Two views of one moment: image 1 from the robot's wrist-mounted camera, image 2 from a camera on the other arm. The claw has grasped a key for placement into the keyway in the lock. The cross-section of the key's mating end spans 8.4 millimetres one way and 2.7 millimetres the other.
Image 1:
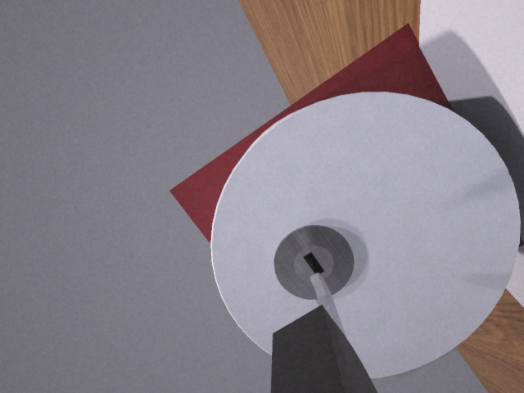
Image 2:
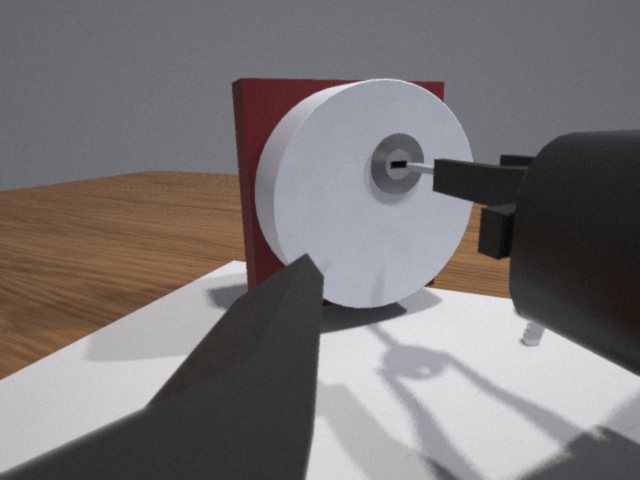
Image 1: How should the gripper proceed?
It's lined up and straight, so guide it straight in.
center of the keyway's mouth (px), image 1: (313, 264)
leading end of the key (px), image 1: (317, 278)
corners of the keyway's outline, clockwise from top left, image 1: (302, 256), (311, 251), (324, 271), (316, 276)
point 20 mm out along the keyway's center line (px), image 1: (323, 295)
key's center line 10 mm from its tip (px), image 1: (323, 295)
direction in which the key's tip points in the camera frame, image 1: [0.02, -0.22, 0.97]
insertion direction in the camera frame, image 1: [0.01, -0.22, 0.98]
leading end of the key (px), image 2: (410, 166)
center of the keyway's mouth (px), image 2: (398, 164)
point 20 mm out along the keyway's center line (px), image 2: (423, 168)
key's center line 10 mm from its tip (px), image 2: (423, 168)
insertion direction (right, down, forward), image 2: [-0.39, -0.24, 0.89]
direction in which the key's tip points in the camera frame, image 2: [-0.39, -0.24, 0.89]
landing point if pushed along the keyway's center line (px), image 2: (398, 164)
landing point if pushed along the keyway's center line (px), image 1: (313, 264)

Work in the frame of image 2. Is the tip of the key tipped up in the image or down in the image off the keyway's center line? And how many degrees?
0.2° down
